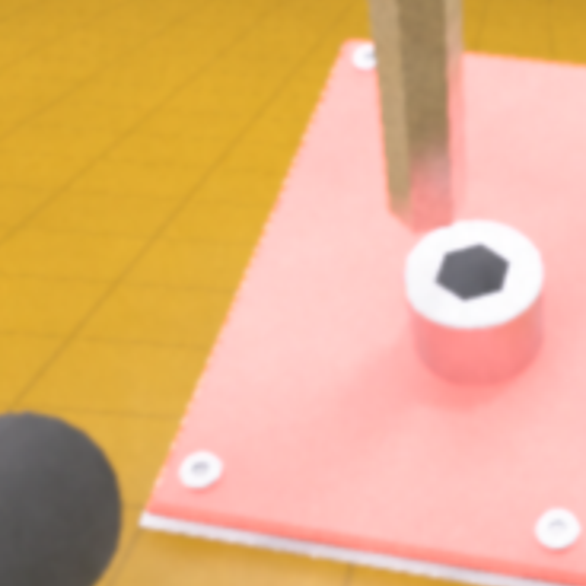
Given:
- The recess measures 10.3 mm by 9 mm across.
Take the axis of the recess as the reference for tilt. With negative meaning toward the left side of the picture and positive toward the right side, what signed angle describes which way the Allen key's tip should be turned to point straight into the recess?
+2°
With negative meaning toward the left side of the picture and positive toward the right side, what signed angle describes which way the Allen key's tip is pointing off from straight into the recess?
-2°
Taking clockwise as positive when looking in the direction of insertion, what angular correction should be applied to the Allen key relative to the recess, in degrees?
-5°
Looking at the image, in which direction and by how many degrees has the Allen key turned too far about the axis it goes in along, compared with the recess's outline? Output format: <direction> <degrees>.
clockwise 5
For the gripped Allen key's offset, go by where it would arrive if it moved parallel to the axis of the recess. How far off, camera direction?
1.6 mm too far from the camera.
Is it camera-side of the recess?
No.
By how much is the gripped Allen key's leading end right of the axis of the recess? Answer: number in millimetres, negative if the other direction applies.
-4.7
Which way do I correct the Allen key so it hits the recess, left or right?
right
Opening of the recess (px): [473, 271]
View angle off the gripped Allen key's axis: 43°
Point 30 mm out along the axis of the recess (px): [456, 93]
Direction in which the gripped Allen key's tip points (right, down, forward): [-0.01, 0.63, 0.77]
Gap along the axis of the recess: 10.6 mm
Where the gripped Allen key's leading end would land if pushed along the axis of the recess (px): [434, 266]
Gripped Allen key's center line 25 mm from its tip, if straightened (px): [408, 48]
